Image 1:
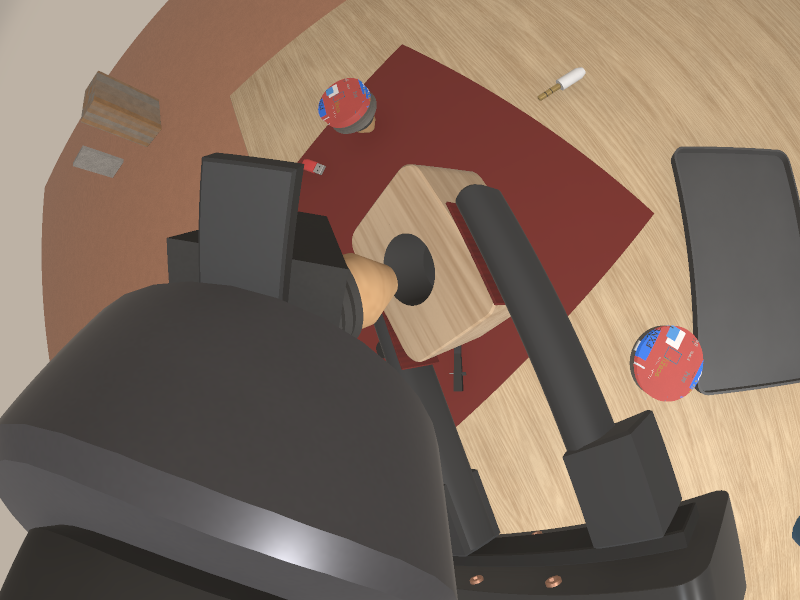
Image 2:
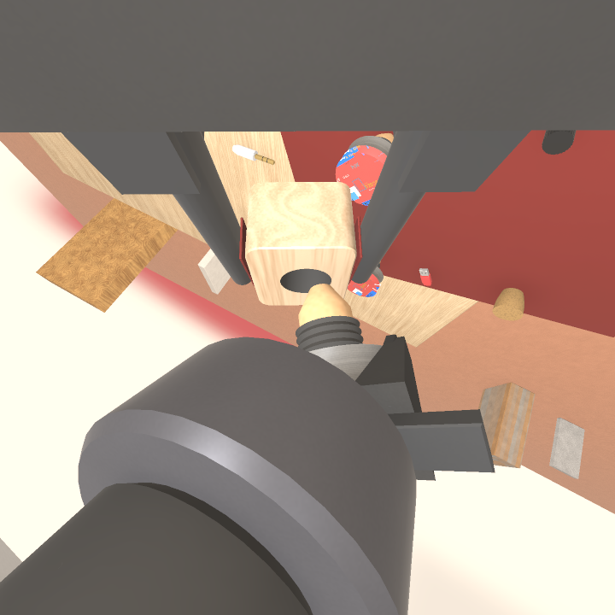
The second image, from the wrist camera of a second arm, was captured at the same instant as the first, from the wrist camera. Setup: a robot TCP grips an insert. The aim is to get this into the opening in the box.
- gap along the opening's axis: 4 mm
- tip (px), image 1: x=387, y=280
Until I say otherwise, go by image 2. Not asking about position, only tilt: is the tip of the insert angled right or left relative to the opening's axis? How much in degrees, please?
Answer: left, 6.5 degrees
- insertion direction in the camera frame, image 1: [0.73, -0.18, 0.67]
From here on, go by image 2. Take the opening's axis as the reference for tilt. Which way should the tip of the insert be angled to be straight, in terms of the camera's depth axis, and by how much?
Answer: Toward the camera, 3.1°
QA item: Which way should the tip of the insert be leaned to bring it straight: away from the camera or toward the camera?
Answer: The tip should be leaned 3.1° toward the camera.
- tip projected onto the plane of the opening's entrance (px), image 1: x=395, y=278
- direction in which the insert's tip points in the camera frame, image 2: [-0.13, -0.89, 0.44]
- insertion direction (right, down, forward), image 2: [-0.02, -0.92, 0.39]
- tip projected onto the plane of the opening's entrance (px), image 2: x=320, y=282
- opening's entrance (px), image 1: x=407, y=269
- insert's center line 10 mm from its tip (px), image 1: x=366, y=286
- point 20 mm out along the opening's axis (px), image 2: x=306, y=315
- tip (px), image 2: x=320, y=289
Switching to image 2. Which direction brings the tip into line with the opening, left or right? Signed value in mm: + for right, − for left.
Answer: -8
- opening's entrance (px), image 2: x=305, y=281
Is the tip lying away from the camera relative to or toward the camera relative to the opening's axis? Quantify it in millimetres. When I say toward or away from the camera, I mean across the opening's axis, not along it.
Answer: away, 1 mm
